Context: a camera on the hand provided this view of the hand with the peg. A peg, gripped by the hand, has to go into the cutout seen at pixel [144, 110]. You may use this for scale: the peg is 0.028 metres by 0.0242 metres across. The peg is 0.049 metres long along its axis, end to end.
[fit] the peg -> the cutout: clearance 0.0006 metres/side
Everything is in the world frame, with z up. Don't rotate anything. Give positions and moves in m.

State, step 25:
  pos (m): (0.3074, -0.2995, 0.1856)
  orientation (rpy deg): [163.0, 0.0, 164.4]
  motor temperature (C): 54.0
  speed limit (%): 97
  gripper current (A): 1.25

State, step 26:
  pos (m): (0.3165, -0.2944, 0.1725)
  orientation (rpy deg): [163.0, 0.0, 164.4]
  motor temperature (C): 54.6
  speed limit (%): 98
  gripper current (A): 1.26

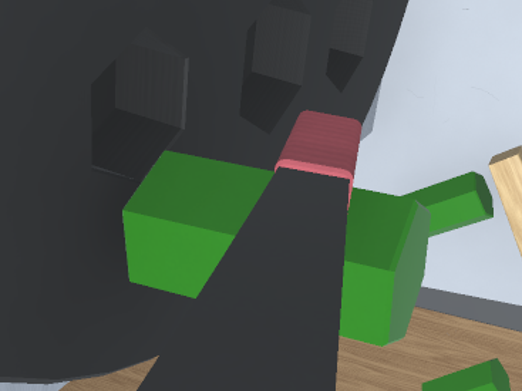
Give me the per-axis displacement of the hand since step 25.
(0.0091, 0.0051, -0.0131)
